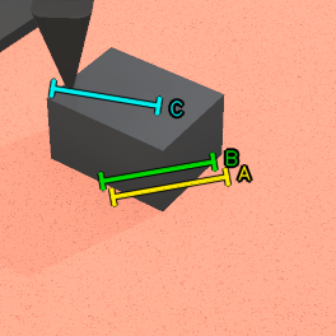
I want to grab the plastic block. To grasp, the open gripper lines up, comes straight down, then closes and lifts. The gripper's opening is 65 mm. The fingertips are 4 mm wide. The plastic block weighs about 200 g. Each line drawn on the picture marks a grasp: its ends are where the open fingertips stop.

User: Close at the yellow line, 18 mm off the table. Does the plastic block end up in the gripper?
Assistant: No
